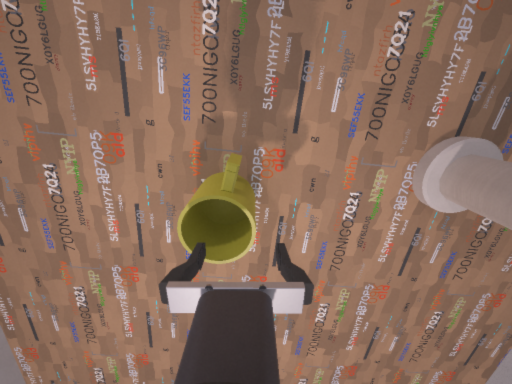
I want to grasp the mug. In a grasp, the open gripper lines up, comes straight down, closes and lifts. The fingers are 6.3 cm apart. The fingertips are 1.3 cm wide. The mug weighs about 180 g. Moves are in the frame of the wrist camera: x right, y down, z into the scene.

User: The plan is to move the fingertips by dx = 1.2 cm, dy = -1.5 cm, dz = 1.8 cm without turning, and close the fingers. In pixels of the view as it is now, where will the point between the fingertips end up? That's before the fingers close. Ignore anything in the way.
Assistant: [254, 229]

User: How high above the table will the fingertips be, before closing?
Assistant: 6.9 cm

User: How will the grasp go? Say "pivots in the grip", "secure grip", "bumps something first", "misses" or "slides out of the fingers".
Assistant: secure grip

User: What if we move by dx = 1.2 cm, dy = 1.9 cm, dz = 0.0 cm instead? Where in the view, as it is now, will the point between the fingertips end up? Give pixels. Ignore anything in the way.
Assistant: [254, 269]

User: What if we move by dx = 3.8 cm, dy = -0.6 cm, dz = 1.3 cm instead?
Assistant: [281, 238]

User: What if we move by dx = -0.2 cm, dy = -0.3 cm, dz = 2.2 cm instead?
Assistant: [240, 239]

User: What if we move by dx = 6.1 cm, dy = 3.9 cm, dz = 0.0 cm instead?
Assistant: [309, 292]
